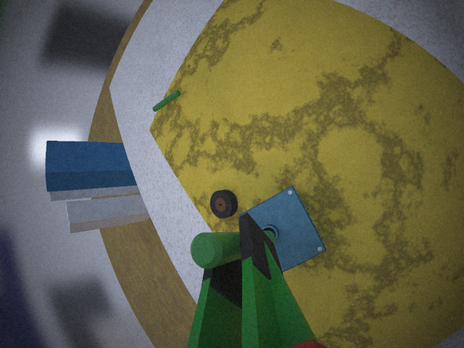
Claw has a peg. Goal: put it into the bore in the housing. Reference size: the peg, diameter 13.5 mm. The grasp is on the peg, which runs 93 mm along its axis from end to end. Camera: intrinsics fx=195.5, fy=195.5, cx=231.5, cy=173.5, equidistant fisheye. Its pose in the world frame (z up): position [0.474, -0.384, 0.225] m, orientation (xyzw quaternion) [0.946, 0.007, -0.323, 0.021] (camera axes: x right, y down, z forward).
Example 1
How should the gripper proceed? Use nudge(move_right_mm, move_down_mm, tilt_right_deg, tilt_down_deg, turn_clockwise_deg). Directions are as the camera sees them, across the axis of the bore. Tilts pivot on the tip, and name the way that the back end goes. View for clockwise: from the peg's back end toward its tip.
nudge(-4.2, 1.7, 5, 6, 0)

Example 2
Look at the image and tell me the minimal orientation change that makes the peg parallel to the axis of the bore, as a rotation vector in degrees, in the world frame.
[5, 6, -3]

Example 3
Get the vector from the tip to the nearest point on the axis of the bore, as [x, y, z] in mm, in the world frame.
[-3.8, -1.9, 1.7]

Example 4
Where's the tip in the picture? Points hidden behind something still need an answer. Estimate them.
(267, 238)

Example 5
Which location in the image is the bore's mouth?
(268, 234)

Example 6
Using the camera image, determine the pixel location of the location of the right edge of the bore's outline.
(275, 234)

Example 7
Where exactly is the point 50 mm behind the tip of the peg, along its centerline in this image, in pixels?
(245, 243)

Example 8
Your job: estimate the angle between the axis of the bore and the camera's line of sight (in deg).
12°

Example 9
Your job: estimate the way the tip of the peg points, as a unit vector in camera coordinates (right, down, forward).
[0.41, 0.26, 0.88]

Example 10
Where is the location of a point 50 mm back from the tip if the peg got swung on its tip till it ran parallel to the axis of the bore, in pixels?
(253, 253)

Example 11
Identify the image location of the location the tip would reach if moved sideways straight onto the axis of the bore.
(262, 240)

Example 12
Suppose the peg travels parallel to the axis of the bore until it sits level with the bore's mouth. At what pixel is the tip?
(272, 233)
